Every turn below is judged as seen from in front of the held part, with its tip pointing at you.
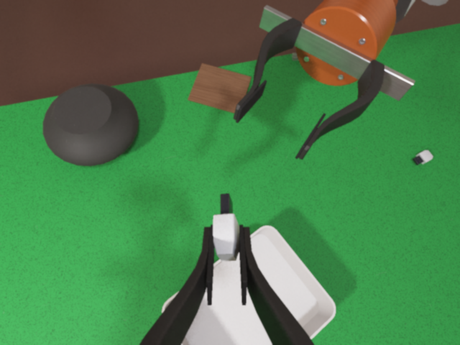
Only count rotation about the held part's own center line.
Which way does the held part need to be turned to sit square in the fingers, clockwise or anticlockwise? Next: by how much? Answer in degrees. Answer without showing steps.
10° anticlockwise
